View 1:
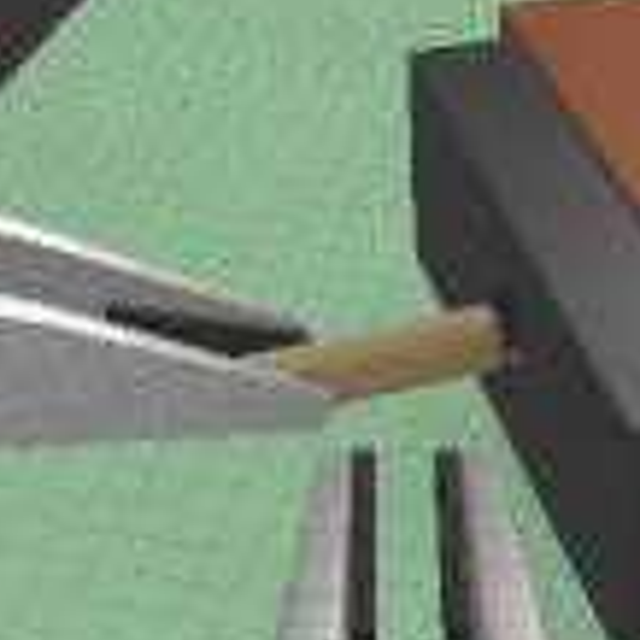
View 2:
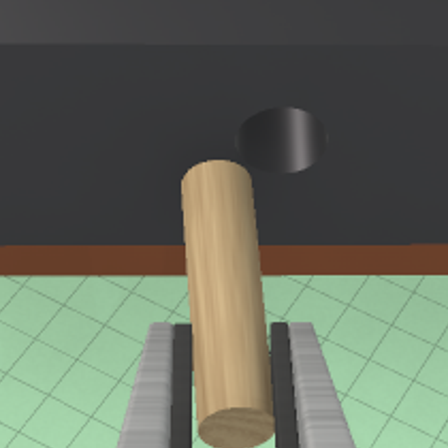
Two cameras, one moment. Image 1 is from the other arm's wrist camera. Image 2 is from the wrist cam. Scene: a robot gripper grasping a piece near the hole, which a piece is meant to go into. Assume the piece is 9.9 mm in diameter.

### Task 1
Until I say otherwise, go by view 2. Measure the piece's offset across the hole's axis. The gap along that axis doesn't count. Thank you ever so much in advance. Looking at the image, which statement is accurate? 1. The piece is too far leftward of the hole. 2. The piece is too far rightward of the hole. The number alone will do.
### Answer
1
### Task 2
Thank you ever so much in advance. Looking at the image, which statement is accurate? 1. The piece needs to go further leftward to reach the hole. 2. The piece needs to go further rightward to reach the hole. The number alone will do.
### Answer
2
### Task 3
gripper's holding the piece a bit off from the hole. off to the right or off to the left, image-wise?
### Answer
to the left
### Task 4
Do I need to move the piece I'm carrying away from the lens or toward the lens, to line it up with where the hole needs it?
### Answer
I need to move it toward the lens.
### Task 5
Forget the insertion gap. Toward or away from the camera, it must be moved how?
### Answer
Toward the camera
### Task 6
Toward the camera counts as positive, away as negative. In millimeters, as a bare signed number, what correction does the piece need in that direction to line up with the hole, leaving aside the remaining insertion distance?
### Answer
7.8
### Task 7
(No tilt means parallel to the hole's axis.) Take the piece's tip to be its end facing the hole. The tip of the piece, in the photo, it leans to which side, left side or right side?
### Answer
left
